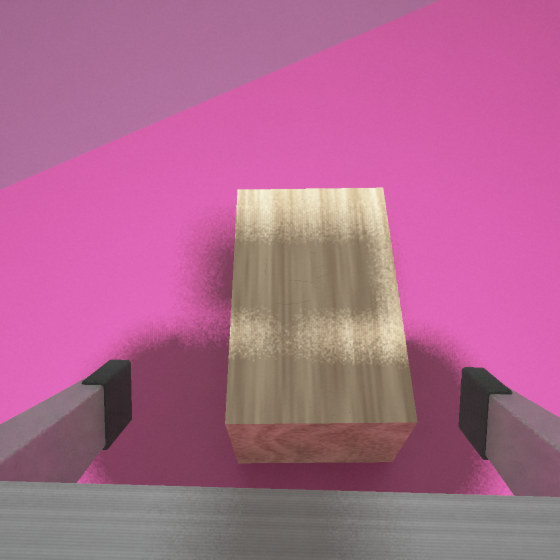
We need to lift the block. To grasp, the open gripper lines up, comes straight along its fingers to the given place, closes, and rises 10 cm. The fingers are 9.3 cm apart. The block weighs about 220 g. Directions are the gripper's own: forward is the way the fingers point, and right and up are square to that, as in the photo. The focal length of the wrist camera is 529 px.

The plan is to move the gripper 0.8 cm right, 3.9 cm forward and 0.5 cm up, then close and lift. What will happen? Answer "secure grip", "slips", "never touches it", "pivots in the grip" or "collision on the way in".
slips
